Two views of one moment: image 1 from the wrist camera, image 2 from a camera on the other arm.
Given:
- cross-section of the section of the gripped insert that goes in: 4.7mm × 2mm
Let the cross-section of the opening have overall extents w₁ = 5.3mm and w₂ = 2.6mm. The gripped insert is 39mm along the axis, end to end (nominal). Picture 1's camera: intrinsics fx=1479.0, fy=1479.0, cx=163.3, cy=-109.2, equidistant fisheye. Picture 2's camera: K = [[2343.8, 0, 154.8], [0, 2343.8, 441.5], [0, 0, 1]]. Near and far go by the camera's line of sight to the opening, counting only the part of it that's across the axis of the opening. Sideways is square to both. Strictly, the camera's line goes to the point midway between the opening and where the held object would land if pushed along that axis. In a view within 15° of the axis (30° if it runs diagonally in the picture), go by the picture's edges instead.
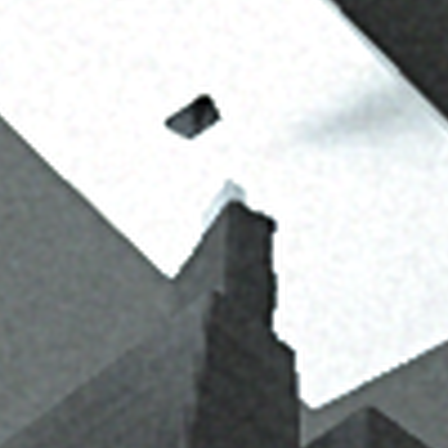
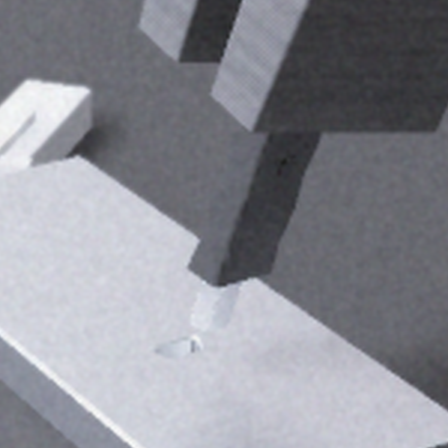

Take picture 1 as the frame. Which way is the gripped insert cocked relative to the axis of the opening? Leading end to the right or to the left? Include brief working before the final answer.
Leading end at (224, 200)
10 mm back along its center line: (222, 283)
If it were straight, that would be at (184, 283)
The difference has a component of 33.9 px to the right
At about 14.22 px/mm, that's 33.9 / 14.22 = 2.4 mm
Its tail end leans asin(2.4 / 10) = 14° that way, so its leading end points to the left
Answer: left
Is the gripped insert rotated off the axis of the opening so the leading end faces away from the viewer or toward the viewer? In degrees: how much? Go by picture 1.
8° away
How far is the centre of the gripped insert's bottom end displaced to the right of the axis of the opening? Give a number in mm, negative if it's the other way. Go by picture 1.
4.8
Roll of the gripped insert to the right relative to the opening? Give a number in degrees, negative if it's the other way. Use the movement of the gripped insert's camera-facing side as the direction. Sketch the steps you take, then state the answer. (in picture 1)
Across its leading end, its midline runs from (213, 194) to (236, 205)
Matched to the opening, that would run from (215, 192) to (234, 207)
So it's rolled about 15° to the left
Answer: -15
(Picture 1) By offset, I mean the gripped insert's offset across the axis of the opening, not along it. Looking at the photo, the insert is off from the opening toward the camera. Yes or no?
No
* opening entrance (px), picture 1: (194, 119)
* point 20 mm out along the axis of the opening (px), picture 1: (105, 282)
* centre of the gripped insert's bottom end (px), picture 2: (210, 324)
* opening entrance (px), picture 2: (178, 347)
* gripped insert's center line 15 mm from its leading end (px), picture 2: (257, 192)
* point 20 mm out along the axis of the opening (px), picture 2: (183, 165)
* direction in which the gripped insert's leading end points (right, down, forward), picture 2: [-0.29, 0.81, 0.51]
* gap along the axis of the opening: 4.9 mm
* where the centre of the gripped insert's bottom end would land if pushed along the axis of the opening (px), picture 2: (209, 367)
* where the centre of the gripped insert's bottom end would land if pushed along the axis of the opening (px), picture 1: (242, 162)
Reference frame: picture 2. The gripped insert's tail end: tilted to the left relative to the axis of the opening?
no
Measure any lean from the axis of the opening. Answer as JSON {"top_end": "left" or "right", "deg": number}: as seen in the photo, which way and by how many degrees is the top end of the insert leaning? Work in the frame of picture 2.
{"top_end": "right", "deg": 16}
